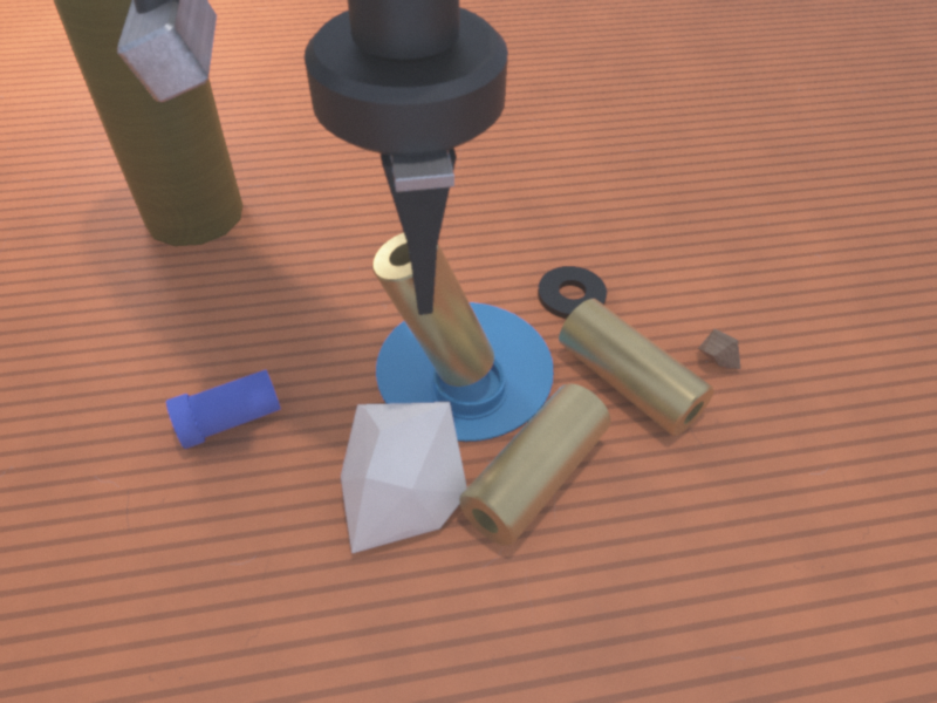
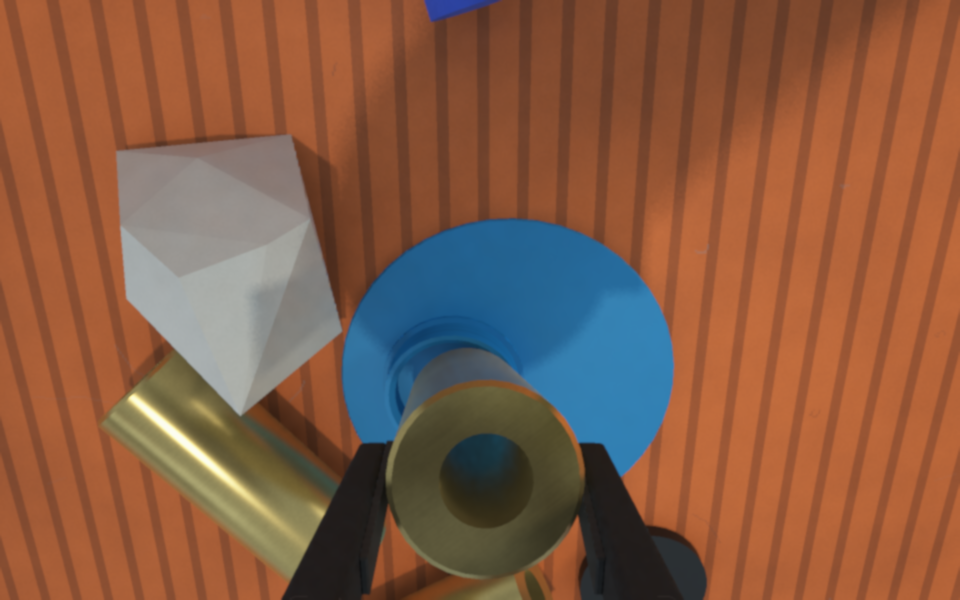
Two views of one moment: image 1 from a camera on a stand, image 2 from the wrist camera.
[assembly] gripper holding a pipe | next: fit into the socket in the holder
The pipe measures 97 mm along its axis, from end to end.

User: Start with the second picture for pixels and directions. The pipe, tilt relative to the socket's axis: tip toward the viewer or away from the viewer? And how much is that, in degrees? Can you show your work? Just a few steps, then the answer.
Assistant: Tip at (467, 405)
50 mm back along its center line: (474, 434)
If it were straight, that would be at (463, 499)
The difference has a component of 58.0 px toward the viewer
At about 3.31 px/mm, that's 58.0 / 3.31 = 17.5 mm
Its back end leans asin(17.5 / 50) = 20° that way, so its tip points away from the viewer
So: 20° away
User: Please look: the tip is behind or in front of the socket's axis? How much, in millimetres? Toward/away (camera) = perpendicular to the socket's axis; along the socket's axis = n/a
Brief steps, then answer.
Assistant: The second picture: tip at (467, 405), socket at (452, 398)
The first picture: tip at (466, 361), socket at (469, 375)
Let g be the gap along the axis, d the offset away from the second picture's camera, and s the offset to the right in the second picture
s ≈ 5.0 mm
In the second picture it looks 2.1 mm out along the axis: 0.47 g + 0.88 d - 0.02 s = 2.1
In the first picture it looks 8.7 mm out along the axis: 0.62 g + 0.1 d + 0.78 s = 8.7
Solving: g = 8.0 mm, d = -1.8 mm
So: 1.8 mm in front
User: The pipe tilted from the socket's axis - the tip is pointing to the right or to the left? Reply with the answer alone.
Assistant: left
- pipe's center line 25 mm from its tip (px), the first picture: (451, 337)
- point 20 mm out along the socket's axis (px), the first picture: (469, 355)
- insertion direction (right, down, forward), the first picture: [-0.01, 0.65, 0.76]
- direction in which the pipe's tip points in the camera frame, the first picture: [0.34, 0.61, 0.72]
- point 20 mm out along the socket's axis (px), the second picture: (450, 428)
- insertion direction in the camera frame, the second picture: [0.00, -0.34, 0.94]
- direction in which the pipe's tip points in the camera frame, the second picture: [-0.06, 0.01, 1.00]
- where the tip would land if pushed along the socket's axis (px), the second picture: (467, 394)
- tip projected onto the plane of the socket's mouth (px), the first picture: (465, 369)
